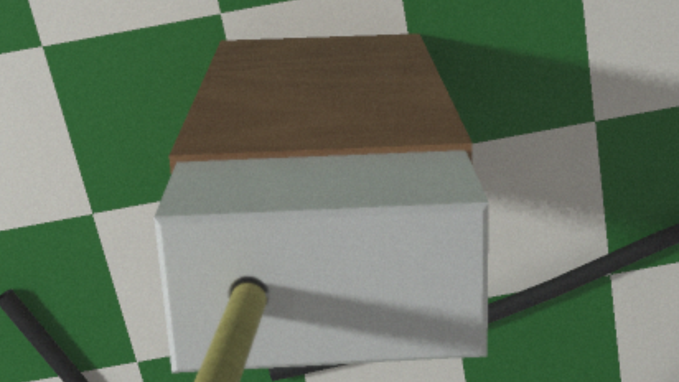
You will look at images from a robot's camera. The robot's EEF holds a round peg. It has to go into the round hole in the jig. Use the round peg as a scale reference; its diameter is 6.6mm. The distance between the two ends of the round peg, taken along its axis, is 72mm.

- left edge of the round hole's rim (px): (230,291)
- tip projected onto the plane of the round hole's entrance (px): (249,297)
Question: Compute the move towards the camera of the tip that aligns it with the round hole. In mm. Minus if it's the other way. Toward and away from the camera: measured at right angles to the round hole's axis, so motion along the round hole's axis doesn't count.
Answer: +0.5
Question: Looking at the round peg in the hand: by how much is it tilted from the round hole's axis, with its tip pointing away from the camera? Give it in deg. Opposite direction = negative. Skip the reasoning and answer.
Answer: 0
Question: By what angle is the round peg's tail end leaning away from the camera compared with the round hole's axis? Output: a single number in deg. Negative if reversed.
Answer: 0
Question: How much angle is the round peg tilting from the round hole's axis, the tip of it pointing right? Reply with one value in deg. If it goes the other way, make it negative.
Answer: +5
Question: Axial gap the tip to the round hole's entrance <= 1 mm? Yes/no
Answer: yes
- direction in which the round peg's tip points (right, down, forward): [0.02, -0.36, 0.93]
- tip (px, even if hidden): (249,297)
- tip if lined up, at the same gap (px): (248,295)
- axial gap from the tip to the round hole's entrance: 0.4 mm
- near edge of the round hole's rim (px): (251,277)
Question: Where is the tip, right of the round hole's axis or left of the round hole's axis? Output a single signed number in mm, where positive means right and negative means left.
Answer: +0.2
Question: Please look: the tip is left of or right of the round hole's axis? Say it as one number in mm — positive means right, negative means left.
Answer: +0.2
